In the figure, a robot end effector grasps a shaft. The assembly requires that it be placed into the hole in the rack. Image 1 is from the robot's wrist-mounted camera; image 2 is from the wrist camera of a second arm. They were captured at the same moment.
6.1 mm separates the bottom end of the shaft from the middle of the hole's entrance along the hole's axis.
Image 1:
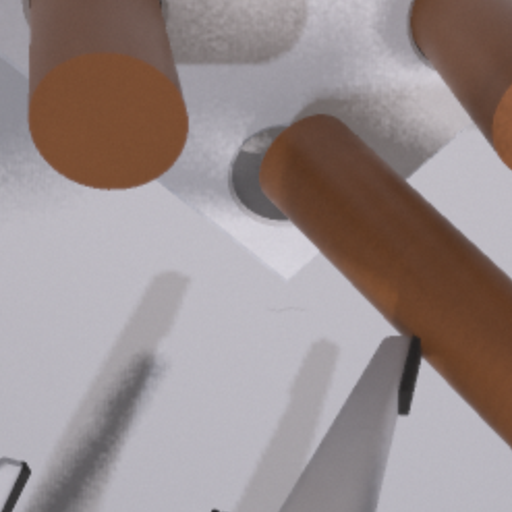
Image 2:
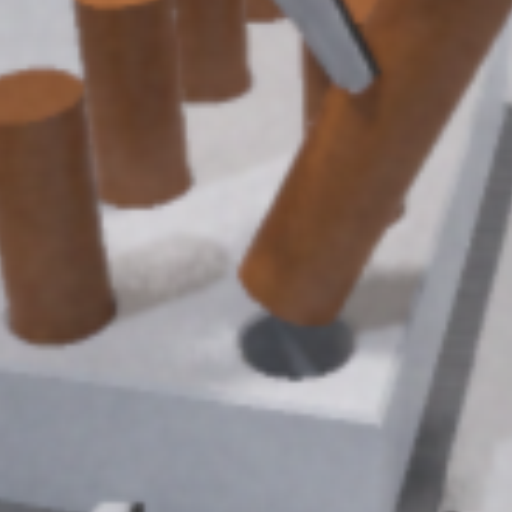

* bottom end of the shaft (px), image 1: [305, 159]
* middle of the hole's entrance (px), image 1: [287, 176]
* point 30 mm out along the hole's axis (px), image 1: [316, 255]
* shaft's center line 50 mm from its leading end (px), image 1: [472, 323]
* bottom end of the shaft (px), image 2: [288, 290]
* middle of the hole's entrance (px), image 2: [298, 339]
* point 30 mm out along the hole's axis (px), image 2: [292, 200]
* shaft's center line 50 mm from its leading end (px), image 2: [413, 61]
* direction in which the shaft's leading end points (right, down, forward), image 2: [-0.42, 0.68, 0.60]
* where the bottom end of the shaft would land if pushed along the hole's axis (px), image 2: [289, 316]
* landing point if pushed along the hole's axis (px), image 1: [299, 145]
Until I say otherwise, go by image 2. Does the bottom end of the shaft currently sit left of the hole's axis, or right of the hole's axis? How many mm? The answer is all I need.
left, 1.3 mm
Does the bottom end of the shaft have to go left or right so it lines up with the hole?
right
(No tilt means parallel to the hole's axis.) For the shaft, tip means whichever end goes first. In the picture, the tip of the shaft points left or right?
left
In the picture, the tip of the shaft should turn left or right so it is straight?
right
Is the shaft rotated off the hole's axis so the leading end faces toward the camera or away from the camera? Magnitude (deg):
toward, 3°
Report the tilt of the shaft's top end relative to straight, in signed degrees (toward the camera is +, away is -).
-3°
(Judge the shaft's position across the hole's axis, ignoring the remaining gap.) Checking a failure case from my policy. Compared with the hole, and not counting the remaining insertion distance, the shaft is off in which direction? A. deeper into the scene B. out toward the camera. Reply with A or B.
A
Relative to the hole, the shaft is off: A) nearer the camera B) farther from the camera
B
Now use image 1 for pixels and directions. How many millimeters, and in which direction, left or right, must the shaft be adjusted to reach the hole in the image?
4.5 mm, left
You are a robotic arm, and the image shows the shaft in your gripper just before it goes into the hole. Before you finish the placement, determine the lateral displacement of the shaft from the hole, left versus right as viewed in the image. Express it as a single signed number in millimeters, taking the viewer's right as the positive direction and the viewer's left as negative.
+4.5 mm
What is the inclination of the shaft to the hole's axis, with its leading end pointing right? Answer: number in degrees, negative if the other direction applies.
-18
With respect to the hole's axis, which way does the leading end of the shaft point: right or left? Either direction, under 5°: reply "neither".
left
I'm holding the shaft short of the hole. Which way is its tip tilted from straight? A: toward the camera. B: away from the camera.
A
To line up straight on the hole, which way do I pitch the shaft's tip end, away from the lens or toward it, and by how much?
Away from the lens, 19°
